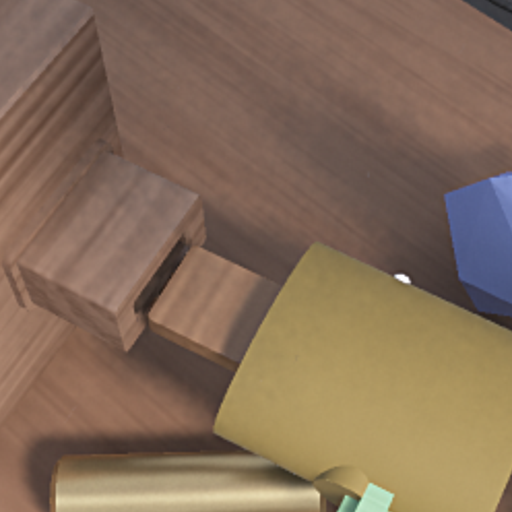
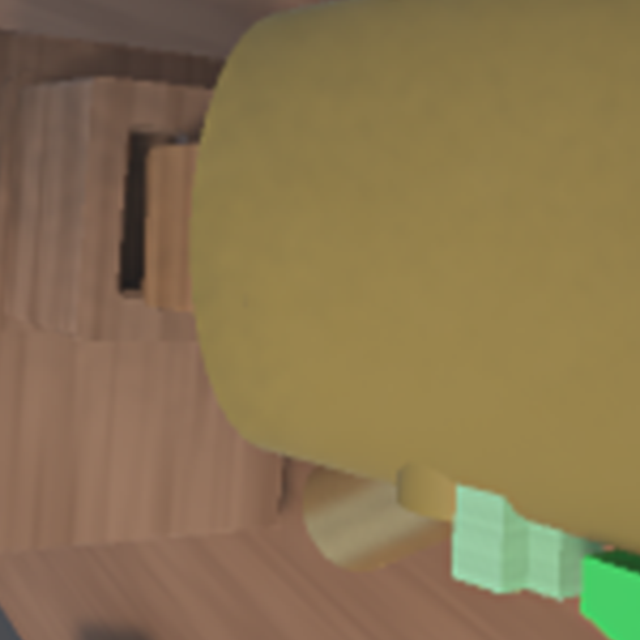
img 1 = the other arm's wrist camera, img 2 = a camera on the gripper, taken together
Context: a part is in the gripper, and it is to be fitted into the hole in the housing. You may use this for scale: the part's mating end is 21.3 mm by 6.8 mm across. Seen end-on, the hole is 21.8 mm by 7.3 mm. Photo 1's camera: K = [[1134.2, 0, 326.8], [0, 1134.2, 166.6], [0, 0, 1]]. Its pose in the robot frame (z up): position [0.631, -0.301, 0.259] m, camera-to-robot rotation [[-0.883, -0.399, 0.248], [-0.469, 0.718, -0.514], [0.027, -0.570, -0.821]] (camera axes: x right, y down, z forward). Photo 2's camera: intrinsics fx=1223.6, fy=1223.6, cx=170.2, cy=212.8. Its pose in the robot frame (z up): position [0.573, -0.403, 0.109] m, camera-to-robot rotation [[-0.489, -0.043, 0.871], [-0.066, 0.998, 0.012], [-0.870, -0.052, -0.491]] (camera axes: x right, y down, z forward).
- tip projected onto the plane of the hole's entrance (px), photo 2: (155, 225)
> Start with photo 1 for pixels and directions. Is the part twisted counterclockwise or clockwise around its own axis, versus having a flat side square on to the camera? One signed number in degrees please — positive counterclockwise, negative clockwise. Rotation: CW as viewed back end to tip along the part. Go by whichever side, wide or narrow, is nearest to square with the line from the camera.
-22
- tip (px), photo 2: (166, 227)
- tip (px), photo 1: (170, 286)
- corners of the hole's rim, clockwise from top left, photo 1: (187, 229), (189, 245), (139, 317), (135, 302)
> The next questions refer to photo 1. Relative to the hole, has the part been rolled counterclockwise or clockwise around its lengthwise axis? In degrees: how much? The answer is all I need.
1° counterclockwise
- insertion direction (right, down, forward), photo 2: [-0.49, -0.04, 0.87]
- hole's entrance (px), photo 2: (152, 212)
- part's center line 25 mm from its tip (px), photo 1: (267, 332)
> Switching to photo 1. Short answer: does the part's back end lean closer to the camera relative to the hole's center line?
no
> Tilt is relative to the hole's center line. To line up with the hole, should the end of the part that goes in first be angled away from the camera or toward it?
away
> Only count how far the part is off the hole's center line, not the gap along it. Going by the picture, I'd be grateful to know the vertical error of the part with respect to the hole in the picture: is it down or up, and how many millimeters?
Down, 1.9 mm
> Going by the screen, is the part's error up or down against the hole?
The error is down on the screen.
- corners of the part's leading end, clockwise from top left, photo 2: (148, 150), (188, 153), (183, 302), (143, 302)
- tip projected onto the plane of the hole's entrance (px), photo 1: (159, 280)
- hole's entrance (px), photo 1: (163, 273)
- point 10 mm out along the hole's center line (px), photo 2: (189, 215)
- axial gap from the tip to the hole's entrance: 3.1 mm
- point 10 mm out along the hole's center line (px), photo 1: (200, 291)
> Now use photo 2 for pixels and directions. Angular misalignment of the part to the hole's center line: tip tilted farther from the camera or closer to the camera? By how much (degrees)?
3° closer
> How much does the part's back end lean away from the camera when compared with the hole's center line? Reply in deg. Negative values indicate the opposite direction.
3
